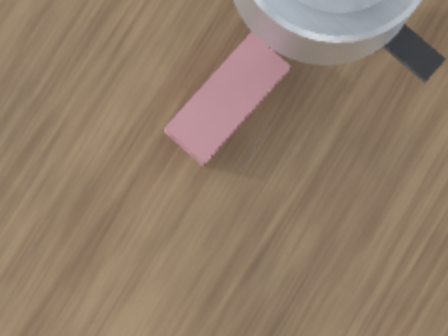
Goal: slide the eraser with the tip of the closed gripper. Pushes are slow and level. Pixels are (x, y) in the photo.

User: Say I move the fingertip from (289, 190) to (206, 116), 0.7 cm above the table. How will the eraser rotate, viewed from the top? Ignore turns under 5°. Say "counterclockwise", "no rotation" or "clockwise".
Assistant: clockwise
